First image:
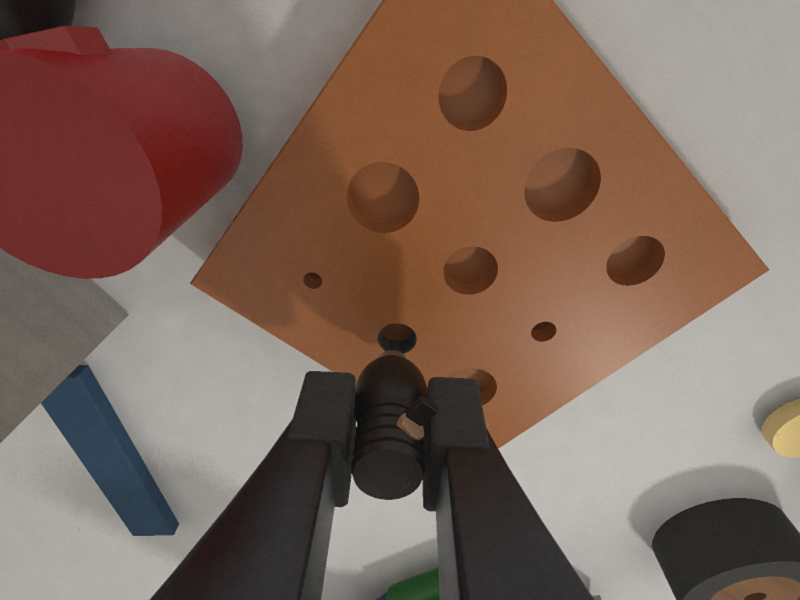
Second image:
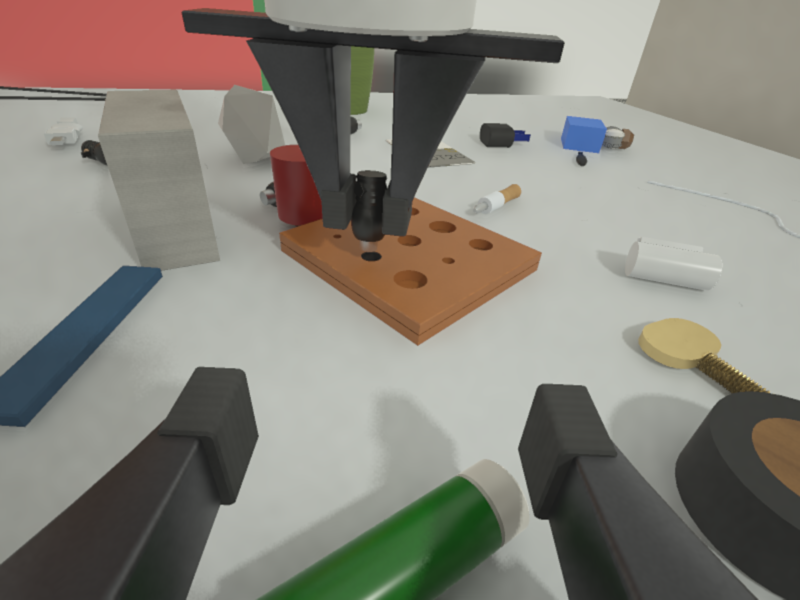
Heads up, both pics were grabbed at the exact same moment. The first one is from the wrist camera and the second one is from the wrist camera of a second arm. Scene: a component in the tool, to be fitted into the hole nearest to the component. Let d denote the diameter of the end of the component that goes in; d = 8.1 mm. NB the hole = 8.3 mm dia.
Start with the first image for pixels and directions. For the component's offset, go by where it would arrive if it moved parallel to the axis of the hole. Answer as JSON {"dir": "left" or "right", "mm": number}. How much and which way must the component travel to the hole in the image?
{"dir": "right", "mm": 0.9}
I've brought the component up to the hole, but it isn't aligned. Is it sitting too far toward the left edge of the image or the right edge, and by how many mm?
The left edge, 0.9 mm
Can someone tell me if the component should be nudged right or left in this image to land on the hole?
It should be nudged right.
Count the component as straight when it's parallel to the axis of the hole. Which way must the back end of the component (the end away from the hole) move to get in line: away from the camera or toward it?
Away from the camera
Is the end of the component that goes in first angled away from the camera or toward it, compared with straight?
away
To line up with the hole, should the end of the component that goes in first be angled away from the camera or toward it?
toward
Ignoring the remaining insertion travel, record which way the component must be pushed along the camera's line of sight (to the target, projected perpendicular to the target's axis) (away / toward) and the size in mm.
Toward, 3.1 mm
